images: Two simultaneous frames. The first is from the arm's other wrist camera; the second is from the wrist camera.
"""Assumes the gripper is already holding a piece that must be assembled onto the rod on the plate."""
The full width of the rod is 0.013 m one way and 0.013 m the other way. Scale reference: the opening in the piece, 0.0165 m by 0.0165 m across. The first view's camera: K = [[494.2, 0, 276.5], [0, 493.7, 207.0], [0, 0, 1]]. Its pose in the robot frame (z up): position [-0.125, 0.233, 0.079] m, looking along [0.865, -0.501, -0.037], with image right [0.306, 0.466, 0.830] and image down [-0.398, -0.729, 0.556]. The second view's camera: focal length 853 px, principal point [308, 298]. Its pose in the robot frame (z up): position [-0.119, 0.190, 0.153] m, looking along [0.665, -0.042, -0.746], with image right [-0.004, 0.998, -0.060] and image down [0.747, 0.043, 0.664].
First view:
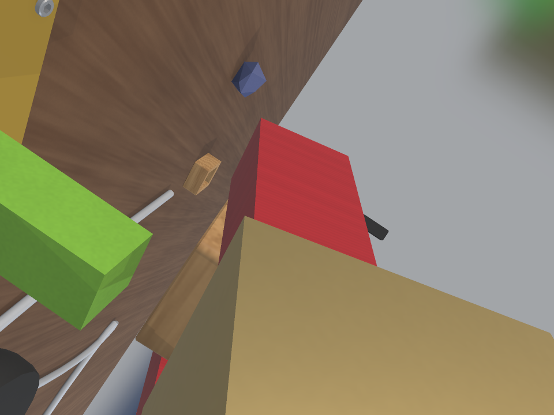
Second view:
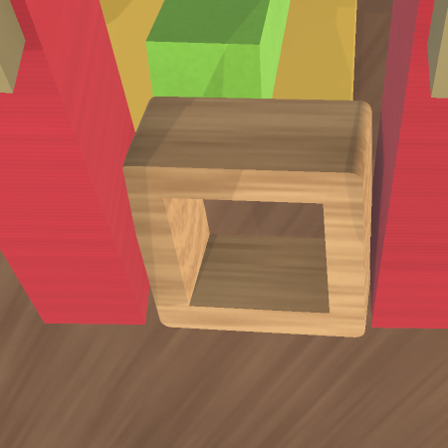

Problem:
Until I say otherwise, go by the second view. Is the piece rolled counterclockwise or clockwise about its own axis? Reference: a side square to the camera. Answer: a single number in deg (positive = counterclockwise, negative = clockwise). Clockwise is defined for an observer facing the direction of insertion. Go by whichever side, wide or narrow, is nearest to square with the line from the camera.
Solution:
16

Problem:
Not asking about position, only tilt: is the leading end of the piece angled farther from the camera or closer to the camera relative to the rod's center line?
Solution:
Closer

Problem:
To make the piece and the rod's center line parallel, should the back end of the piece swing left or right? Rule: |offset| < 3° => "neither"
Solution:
neither

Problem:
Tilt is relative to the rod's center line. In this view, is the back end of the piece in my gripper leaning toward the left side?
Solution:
Yes

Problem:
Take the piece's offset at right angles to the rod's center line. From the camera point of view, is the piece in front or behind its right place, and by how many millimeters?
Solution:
Behind, 5.6 mm

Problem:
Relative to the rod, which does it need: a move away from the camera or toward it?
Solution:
toward

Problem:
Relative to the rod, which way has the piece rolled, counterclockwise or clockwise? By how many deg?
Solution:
Counterclockwise, 3°

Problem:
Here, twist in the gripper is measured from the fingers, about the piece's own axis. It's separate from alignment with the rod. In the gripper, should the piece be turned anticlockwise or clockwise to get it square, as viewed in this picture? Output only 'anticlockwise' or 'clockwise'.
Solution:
clockwise
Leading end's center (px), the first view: [194, 249]
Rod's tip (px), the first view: [117, 280]
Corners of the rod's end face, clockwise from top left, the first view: [104, 274], [153, 233], [127, 285], [80, 330]
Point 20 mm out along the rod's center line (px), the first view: [221, 352]
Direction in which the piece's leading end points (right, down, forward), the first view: [-0.83, -0.56, -0.08]
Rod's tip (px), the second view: [206, 94]
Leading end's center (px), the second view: [268, 185]
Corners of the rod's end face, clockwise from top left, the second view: [145, 41], [259, 44], [263, 144], [158, 140]
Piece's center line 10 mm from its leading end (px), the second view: [254, 243]
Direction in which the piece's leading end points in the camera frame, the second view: [0.12, -0.73, 0.67]
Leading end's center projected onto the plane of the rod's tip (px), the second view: [273, 153]
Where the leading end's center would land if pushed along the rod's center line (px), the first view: [159, 225]

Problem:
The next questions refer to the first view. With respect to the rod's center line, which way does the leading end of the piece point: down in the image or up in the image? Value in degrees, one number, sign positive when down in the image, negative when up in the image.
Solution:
2

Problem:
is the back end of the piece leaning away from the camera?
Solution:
yes

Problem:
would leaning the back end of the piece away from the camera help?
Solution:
no
